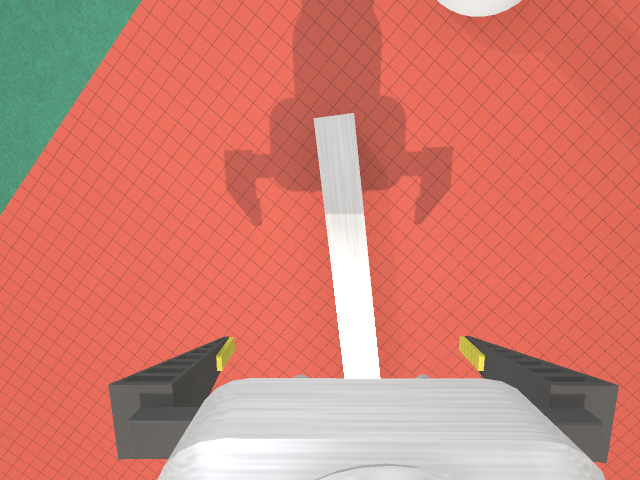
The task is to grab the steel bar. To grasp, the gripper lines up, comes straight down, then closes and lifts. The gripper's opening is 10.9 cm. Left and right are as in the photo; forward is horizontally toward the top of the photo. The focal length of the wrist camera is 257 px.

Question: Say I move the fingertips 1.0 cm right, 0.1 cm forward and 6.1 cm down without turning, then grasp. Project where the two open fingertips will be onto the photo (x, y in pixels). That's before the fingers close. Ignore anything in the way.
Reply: [277, 298] and [428, 297]

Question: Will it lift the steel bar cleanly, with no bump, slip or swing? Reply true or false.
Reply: true

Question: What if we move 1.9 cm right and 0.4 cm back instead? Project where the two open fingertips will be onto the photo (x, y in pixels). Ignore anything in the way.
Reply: [273, 351] and [496, 351]

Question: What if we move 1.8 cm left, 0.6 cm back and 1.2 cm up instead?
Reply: [185, 370] and [430, 370]

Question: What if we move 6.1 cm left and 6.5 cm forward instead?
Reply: [96, 211] and [332, 208]

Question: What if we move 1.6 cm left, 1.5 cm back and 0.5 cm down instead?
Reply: [208, 364] and [419, 364]

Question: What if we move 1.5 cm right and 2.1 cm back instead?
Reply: [265, 383] and [485, 383]

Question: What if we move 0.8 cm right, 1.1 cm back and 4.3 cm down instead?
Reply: [269, 325] and [435, 324]

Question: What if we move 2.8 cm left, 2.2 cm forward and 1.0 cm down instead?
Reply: [186, 292] and [397, 291]

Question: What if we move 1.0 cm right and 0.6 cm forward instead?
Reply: [255, 332] and [481, 331]
